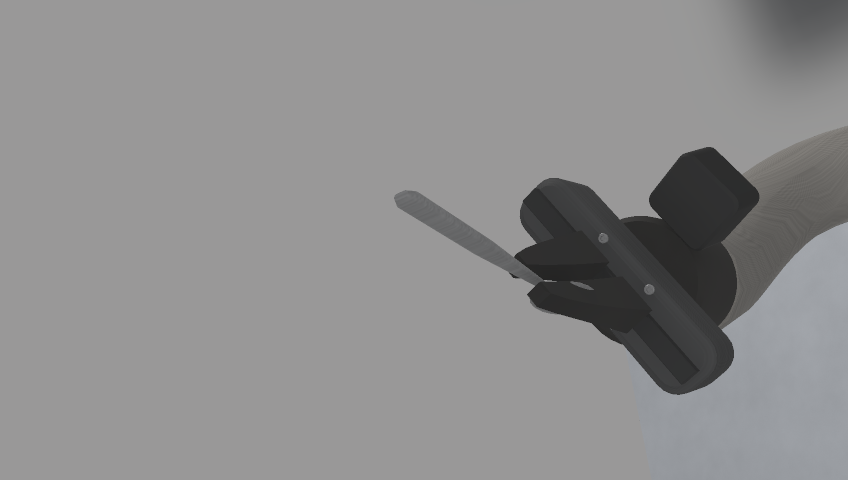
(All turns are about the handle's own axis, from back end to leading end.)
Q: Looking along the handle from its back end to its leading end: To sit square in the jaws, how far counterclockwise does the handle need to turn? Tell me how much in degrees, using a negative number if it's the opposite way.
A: -24
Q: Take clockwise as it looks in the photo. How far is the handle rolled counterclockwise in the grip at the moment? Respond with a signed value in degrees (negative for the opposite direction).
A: -24
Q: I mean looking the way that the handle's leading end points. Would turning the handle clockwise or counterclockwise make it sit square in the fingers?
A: Clockwise
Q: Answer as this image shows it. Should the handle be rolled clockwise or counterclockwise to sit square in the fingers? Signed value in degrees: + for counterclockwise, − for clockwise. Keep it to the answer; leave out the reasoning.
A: 24
